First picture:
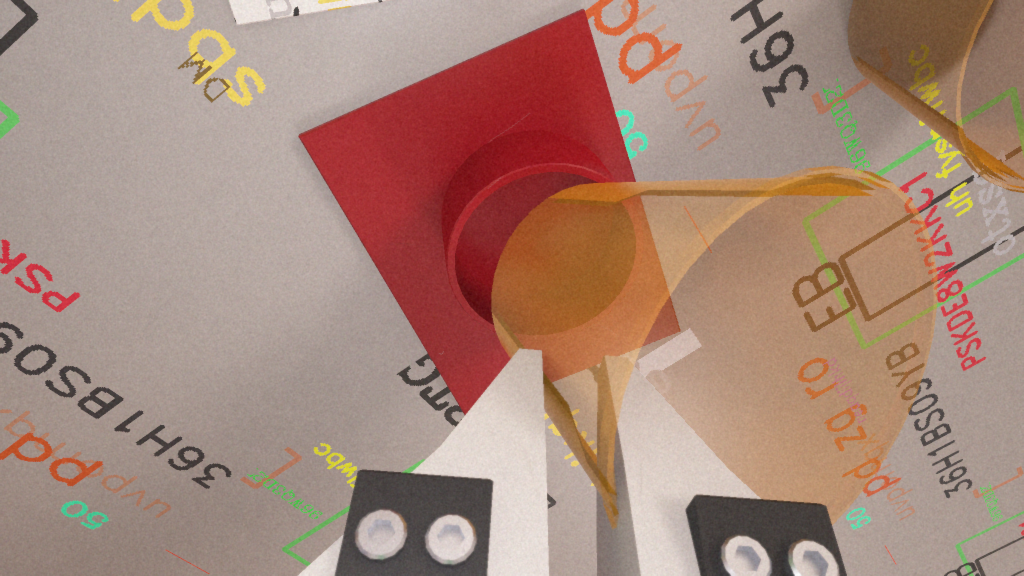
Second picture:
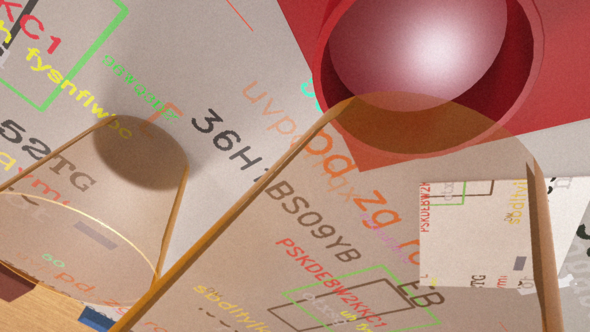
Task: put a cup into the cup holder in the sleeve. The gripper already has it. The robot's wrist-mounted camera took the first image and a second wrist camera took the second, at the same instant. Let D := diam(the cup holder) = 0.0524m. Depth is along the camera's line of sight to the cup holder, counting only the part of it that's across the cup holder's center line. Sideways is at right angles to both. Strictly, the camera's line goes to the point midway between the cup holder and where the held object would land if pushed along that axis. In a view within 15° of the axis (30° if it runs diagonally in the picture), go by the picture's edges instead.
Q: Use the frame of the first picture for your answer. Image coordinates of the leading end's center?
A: (584, 286)
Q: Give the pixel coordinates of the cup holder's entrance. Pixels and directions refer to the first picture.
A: (546, 259)
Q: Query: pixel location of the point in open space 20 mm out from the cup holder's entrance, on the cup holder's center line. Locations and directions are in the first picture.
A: (561, 296)
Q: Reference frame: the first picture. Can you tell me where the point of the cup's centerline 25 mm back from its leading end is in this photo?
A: (651, 321)
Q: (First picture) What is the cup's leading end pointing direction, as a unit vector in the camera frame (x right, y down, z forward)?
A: [-0.46, -0.29, 0.84]
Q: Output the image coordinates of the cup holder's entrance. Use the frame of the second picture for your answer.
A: (419, 77)
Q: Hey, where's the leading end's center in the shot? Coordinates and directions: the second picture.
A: (412, 180)
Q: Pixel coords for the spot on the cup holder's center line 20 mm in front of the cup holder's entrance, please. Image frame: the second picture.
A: (427, 120)
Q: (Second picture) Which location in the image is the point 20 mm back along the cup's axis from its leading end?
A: (381, 258)
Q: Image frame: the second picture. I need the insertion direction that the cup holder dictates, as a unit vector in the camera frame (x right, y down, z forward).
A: [0.16, -0.66, 0.73]
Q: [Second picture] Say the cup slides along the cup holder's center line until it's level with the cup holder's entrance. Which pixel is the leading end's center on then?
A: (404, 106)
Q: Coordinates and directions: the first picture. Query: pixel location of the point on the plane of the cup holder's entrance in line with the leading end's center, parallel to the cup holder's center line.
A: (558, 230)
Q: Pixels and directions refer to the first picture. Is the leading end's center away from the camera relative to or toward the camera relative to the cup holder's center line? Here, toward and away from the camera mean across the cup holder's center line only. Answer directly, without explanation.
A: Toward
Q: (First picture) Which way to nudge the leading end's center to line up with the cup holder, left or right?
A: Left
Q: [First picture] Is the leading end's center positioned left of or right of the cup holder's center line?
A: Right
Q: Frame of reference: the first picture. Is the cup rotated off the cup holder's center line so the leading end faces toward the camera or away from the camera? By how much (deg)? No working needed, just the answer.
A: 2 degrees away
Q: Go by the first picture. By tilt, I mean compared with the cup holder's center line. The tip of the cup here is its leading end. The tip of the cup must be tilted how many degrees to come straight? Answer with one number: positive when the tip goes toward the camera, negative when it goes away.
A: +2°
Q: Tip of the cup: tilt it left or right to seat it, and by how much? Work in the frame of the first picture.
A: Right by 22°
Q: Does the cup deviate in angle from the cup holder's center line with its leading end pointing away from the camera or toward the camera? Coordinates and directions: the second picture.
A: Toward
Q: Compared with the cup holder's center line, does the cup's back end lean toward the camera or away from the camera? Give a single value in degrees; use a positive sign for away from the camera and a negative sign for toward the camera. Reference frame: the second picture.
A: 6
